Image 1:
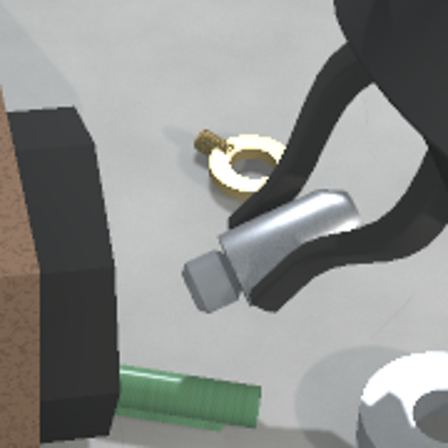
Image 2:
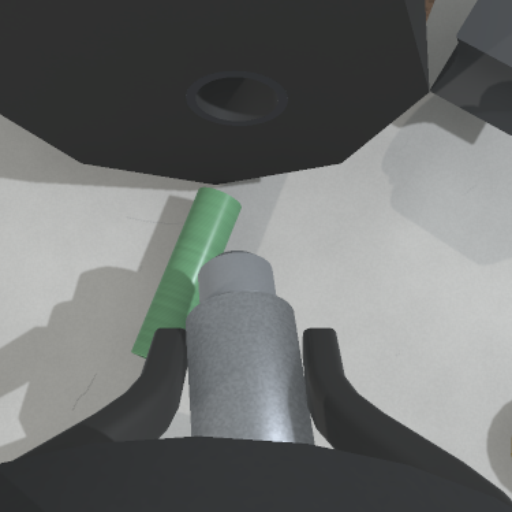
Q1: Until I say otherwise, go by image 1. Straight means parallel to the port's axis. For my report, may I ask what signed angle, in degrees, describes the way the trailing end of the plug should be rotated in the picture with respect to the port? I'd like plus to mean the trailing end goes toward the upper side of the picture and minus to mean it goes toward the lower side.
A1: -19°

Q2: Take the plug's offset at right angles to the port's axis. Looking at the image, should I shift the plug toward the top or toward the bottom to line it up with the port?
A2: Shift it toward the top of the image.

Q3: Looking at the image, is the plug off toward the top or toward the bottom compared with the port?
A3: It's off toward the bottom of the image.

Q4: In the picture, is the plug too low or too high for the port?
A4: It's too low in the picture.

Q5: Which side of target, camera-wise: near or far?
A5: Far.

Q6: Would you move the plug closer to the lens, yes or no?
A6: Yes

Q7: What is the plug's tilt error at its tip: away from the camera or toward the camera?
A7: The tip is off by 10° away from the camera.

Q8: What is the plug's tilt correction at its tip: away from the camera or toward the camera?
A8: The tip needs 10° toward the camera.

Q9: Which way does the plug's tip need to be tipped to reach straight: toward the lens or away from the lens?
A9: Toward the lens, by 10°.
